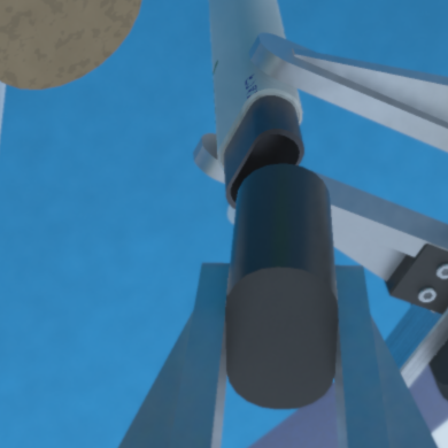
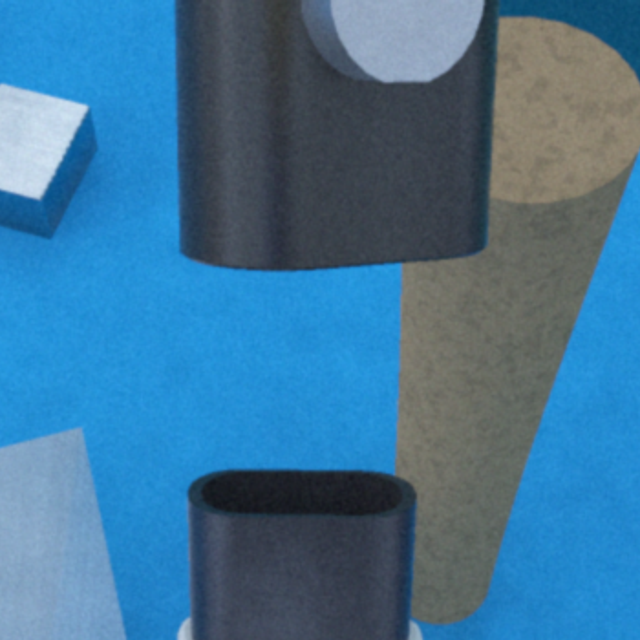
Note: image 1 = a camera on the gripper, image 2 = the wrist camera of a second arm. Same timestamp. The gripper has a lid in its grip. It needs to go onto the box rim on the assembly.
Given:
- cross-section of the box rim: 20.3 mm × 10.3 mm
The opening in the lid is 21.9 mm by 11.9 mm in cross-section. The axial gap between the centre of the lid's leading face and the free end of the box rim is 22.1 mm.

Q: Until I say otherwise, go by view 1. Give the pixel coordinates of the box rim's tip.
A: (264, 173)

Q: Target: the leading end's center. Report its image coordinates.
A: (282, 229)

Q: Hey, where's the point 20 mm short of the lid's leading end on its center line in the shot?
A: (281, 298)

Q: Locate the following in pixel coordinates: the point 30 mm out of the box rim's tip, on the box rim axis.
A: (277, 266)

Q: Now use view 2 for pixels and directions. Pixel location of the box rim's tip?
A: (302, 492)

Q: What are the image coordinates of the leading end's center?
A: (335, 250)

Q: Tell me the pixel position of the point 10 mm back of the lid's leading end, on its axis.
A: (337, 124)

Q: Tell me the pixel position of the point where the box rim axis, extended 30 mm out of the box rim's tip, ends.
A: (306, 151)

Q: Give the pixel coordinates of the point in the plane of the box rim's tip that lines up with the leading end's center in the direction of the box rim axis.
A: (330, 495)

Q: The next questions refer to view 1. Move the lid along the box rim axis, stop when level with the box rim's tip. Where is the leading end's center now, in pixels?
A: (272, 164)

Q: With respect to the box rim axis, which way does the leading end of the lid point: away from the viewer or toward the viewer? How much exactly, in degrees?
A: Away, 3.4°

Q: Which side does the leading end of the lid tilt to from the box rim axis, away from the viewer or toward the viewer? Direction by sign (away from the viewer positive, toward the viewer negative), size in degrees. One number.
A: 3.4

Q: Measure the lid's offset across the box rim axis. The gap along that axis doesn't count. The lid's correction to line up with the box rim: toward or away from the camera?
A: Away

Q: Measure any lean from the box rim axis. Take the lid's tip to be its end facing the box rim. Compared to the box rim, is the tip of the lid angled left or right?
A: Right.

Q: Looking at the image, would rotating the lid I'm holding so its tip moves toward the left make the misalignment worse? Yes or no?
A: No

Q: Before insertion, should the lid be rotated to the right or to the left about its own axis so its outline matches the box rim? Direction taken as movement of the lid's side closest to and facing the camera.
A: Right

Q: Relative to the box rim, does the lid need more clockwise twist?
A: Yes.

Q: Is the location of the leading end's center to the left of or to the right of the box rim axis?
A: Right

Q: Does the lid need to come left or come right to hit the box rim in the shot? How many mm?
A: Left, 1.8 mm

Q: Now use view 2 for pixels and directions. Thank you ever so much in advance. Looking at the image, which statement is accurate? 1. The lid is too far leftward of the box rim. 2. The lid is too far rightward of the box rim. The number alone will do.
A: 2

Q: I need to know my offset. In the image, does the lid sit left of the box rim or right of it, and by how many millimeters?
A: Right of it, 2.5 mm
